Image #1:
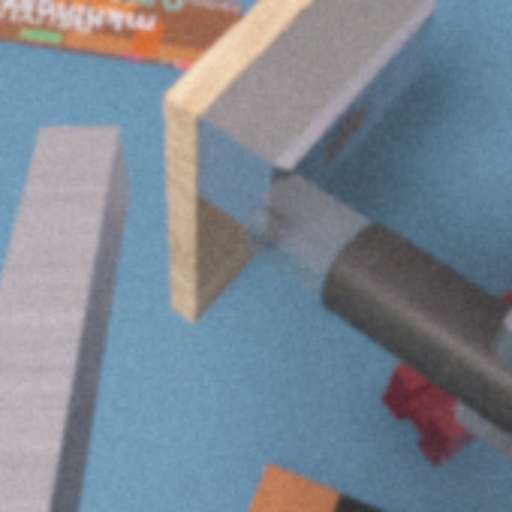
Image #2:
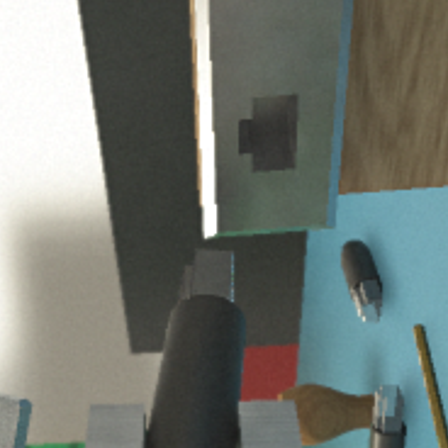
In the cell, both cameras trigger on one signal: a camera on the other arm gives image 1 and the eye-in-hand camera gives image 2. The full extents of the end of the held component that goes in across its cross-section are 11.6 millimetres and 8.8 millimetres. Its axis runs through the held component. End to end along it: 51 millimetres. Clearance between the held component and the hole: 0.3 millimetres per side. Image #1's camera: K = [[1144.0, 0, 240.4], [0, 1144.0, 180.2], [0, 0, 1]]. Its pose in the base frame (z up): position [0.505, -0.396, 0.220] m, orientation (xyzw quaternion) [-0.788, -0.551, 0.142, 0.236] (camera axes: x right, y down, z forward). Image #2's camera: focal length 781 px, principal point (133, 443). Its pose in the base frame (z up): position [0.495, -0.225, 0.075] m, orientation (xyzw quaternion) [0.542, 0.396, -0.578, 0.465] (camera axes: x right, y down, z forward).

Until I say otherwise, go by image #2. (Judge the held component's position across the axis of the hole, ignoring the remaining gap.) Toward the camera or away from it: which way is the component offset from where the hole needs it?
Away
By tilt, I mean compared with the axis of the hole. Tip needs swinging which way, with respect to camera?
Away from the camera.
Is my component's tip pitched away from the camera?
No.
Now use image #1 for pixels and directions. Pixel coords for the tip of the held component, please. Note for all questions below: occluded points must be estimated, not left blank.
(269, 209)
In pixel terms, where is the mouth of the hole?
(345, 136)
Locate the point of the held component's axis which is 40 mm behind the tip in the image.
(499, 363)
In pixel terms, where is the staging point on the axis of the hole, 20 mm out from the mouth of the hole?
(447, 200)
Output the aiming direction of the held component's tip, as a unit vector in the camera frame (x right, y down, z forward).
[-0.76, -0.50, 0.42]
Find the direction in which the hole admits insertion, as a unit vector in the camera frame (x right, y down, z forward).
[-0.79, -0.53, 0.30]
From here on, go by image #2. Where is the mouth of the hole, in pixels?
(274, 134)
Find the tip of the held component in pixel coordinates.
(214, 276)
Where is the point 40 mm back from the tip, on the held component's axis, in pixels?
(192, 432)
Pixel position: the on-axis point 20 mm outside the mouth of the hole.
(287, 190)
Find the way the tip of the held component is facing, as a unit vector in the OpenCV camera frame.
[0.15, -0.72, 0.67]
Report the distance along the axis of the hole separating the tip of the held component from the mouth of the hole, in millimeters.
1.9 mm
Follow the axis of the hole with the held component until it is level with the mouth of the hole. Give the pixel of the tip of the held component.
(214, 271)
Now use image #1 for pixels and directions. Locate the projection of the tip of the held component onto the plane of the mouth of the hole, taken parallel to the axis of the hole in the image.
(259, 202)
